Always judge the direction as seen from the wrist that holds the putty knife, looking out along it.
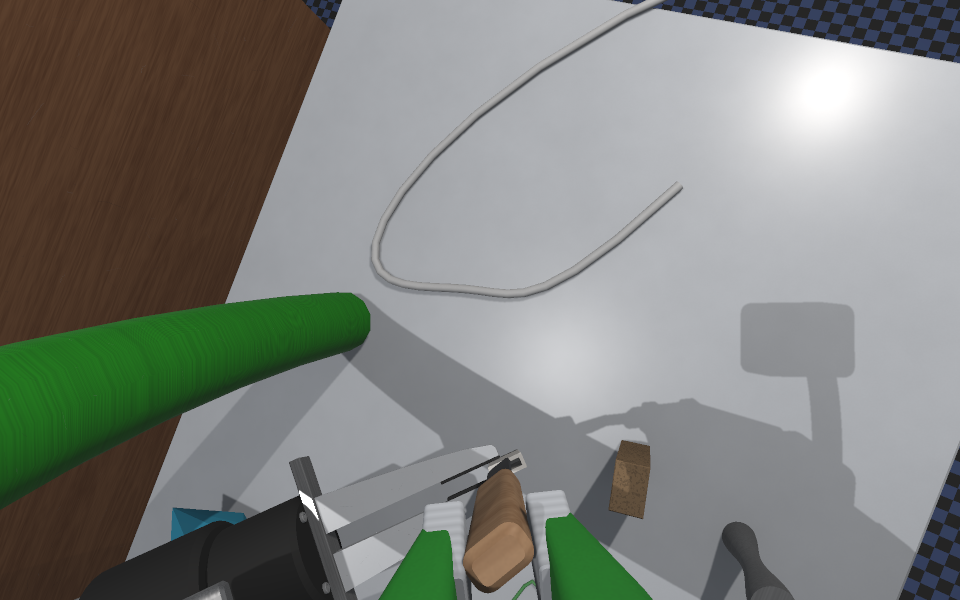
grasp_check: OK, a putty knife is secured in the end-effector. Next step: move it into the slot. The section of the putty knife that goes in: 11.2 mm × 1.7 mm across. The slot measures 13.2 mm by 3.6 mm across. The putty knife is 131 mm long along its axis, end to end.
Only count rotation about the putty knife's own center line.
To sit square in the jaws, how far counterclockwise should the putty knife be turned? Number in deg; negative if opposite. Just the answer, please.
-31
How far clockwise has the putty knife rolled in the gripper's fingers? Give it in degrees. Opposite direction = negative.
-31
